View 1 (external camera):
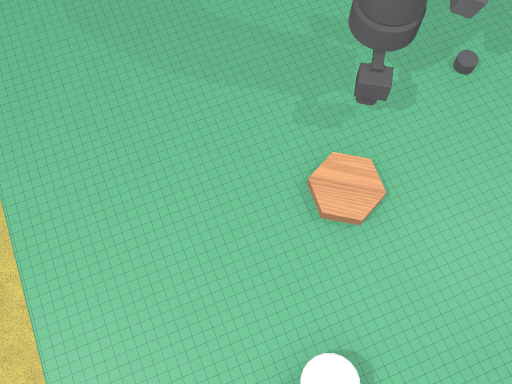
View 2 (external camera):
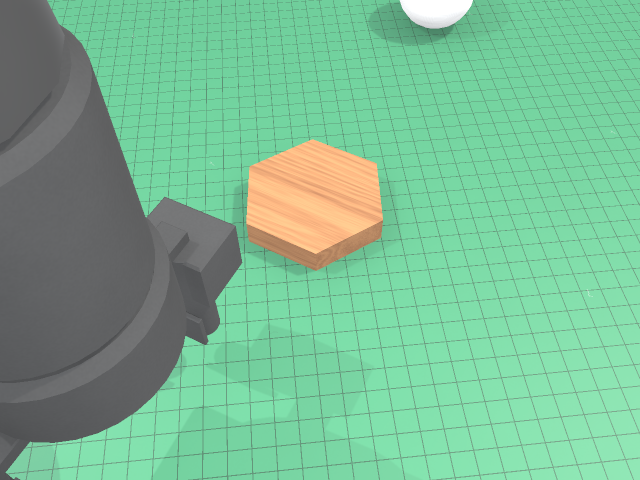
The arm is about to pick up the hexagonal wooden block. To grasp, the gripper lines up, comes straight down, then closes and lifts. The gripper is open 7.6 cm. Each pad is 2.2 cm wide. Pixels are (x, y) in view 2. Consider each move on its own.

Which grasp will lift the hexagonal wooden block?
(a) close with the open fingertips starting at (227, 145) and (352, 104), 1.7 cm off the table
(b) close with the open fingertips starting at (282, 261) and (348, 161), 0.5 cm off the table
(b)

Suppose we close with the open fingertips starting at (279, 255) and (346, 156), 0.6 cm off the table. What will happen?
It's held firmly, and lifts cleanly.
